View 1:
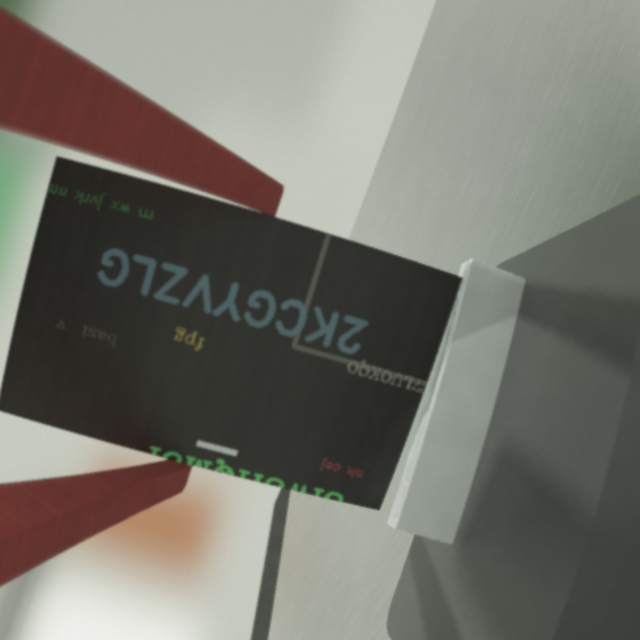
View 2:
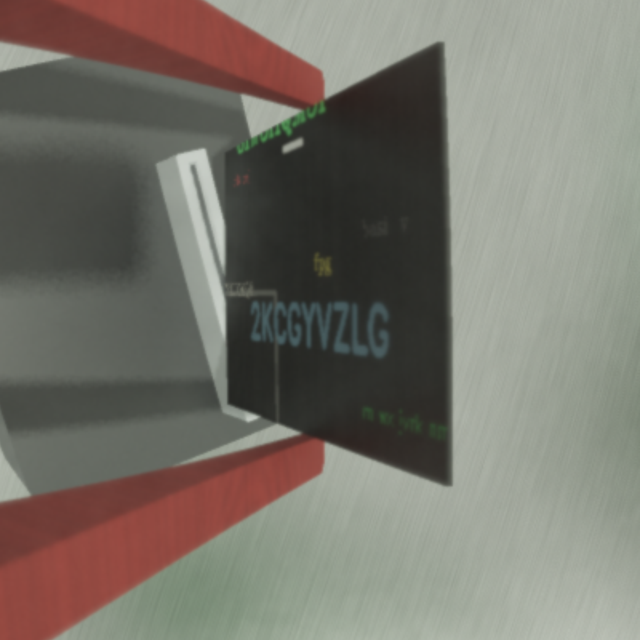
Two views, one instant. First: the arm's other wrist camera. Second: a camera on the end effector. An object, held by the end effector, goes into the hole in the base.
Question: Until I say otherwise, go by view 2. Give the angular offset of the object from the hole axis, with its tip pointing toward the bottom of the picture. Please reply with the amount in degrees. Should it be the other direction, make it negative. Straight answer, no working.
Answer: 1
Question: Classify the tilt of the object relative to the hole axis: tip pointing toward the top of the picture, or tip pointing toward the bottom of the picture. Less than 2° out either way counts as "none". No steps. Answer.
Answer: none
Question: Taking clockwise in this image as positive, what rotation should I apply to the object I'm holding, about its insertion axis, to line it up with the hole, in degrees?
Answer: -16°
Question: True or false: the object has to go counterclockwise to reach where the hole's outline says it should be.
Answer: True.
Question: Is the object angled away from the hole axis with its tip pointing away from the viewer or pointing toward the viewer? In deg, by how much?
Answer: Away, 6°
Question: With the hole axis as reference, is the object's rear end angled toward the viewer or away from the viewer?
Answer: Toward
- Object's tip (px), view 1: [421, 398]
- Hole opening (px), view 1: [432, 391]
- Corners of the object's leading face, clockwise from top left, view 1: [459, 283], [461, 283], [382, 505], [381, 503]
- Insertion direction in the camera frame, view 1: [0.95, 0.30, 0.01]
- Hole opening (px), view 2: [225, 287]
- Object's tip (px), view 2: [226, 278]
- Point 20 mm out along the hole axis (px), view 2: [266, 287]
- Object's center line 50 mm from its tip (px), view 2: [323, 271]
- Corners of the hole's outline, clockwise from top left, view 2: [192, 169], [197, 168], [258, 399], [253, 401]
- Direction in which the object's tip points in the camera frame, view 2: [-0.43, 0.03, 0.90]
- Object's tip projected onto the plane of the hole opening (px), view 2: [223, 278]
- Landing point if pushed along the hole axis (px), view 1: [429, 400]
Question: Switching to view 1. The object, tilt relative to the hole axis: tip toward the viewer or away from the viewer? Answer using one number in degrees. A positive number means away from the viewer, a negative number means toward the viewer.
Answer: 5
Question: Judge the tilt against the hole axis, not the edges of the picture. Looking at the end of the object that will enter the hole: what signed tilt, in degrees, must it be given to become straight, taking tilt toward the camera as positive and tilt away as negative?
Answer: 5°
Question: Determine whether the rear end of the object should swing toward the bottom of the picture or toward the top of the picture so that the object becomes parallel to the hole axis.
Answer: Up
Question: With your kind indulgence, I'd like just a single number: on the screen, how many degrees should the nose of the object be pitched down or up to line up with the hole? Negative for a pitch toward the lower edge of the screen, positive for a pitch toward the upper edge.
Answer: -2°
